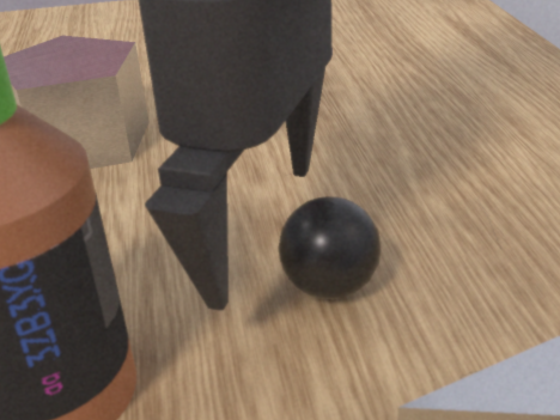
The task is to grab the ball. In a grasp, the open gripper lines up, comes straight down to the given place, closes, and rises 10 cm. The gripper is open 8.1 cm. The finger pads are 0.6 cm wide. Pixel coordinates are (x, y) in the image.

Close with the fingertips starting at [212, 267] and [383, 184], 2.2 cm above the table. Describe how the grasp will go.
It slips out as the fingers close.
